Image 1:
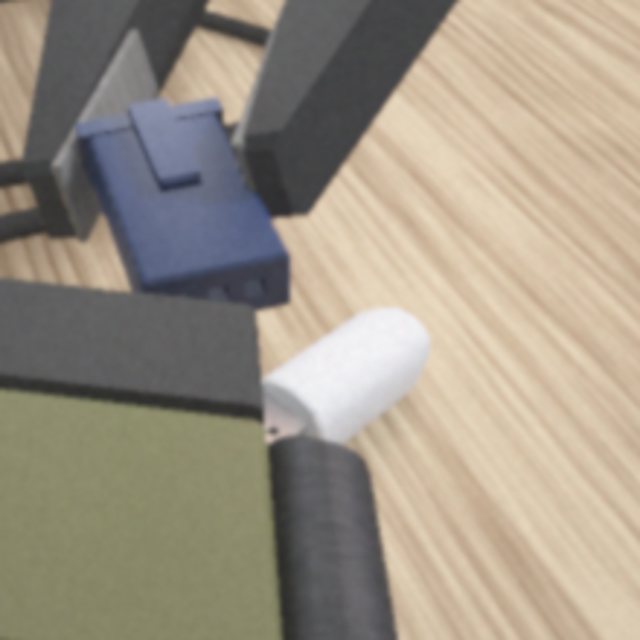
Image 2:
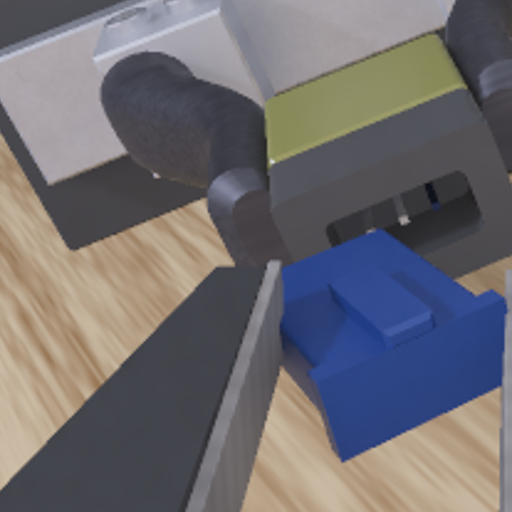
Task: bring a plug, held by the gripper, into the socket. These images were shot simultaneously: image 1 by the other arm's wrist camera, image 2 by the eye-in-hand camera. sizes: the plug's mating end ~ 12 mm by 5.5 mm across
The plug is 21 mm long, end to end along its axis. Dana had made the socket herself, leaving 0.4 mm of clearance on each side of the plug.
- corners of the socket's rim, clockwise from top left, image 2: (322, 226), (462, 167), (487, 228), (350, 286)
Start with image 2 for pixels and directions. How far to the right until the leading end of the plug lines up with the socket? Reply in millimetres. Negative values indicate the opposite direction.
8
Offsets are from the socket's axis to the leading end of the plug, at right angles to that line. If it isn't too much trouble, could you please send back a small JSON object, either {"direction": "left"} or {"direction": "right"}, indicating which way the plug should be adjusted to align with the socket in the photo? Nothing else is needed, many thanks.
{"direction": "right"}
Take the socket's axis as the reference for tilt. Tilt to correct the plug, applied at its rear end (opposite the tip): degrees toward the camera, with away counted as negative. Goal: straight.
-5°
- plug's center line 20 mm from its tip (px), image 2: (420, 373)
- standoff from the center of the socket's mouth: 7 mm
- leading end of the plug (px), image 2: (322, 284)
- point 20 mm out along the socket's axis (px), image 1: (128, 196)
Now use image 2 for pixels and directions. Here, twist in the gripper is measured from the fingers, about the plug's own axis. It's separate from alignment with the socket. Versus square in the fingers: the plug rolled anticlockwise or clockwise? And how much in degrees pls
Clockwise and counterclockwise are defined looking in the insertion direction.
anticlockwise, 18°
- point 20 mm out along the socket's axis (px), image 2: (441, 341)
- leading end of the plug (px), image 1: (218, 295)
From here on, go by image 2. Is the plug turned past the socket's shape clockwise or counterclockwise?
clockwise
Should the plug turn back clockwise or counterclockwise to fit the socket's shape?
counterclockwise
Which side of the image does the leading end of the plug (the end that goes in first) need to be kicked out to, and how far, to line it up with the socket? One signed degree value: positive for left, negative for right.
-16°
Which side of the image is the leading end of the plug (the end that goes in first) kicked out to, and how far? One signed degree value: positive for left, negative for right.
16°
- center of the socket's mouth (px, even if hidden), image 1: (117, 360)
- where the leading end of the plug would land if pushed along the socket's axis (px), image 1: (220, 358)
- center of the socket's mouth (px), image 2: (406, 227)
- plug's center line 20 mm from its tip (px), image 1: (151, 142)
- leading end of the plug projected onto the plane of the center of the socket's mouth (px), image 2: (317, 248)
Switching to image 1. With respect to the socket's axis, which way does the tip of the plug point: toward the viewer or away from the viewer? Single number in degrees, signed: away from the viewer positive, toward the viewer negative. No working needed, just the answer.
3
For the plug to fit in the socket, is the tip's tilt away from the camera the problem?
Yes
